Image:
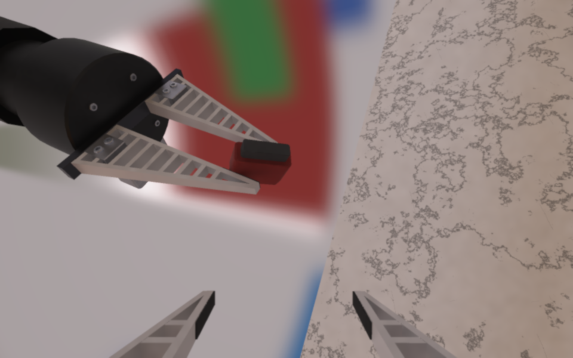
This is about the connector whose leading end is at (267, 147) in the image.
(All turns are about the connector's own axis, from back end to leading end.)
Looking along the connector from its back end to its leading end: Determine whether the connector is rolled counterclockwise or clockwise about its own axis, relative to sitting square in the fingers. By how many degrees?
Clockwise, 31.2°
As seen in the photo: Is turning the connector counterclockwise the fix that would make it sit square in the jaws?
No
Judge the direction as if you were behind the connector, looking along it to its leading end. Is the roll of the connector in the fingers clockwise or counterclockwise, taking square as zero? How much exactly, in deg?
Clockwise, 31.2°
